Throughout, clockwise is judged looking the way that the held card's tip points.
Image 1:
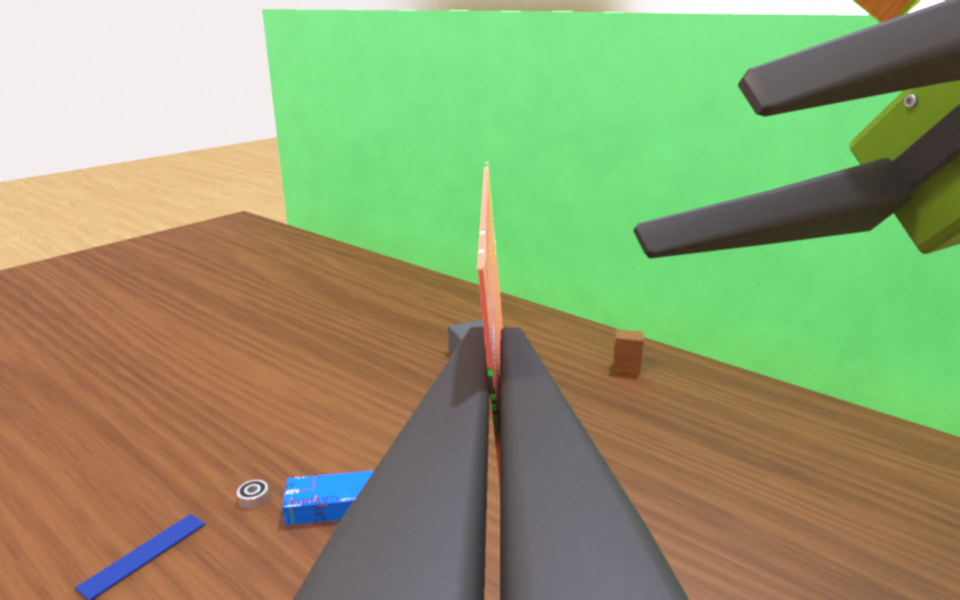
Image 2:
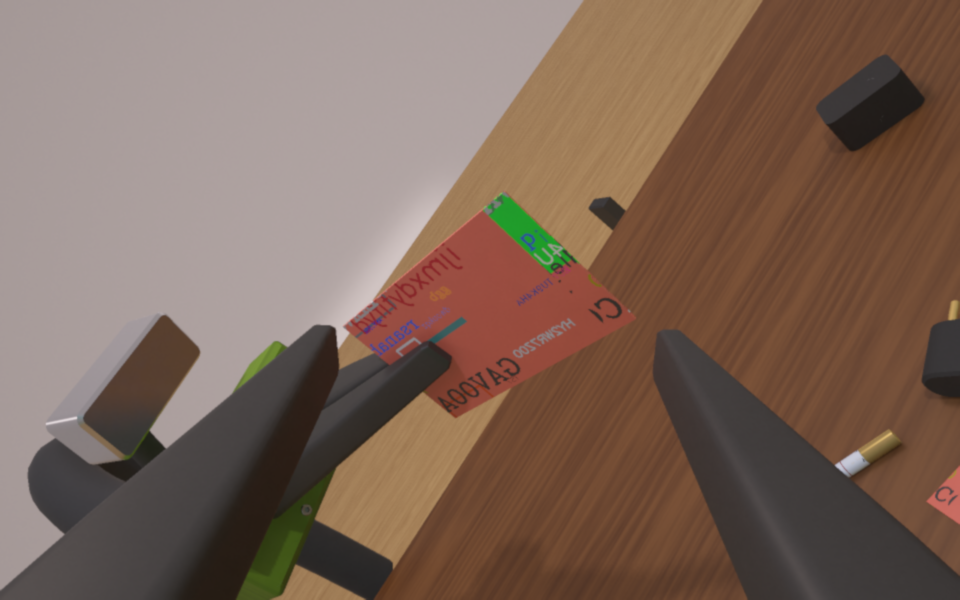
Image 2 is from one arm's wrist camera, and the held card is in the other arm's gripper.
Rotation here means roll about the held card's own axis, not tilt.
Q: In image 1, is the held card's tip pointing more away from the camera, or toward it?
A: away
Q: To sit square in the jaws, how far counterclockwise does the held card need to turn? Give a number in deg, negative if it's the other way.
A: -5
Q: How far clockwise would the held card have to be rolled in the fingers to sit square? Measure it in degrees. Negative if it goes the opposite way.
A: 5
